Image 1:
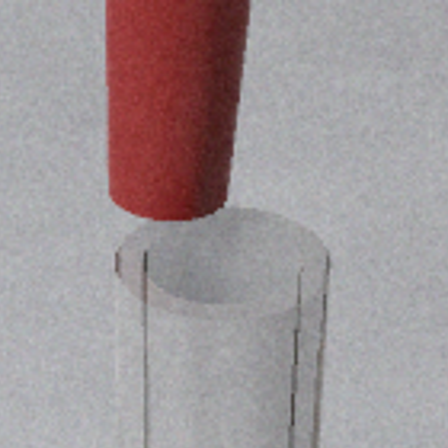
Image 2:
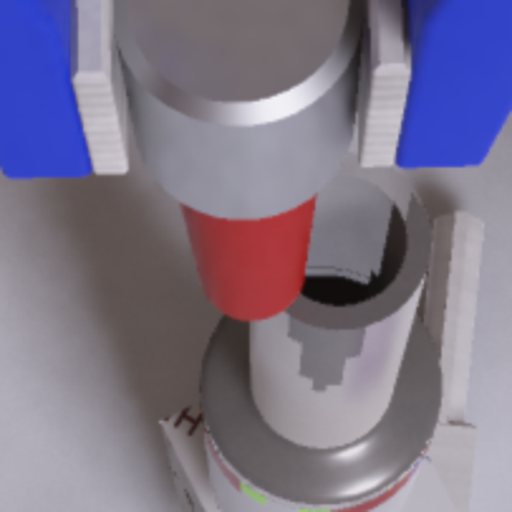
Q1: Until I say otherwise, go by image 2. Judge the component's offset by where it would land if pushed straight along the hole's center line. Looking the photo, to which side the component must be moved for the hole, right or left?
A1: Right

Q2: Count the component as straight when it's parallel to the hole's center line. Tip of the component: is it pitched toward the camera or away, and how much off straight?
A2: Toward, 2°

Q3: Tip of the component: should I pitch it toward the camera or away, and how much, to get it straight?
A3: Away, 2°

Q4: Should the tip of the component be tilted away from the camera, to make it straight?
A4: Yes

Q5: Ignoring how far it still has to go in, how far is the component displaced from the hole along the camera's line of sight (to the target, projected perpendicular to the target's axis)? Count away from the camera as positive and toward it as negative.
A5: -3.7 mm
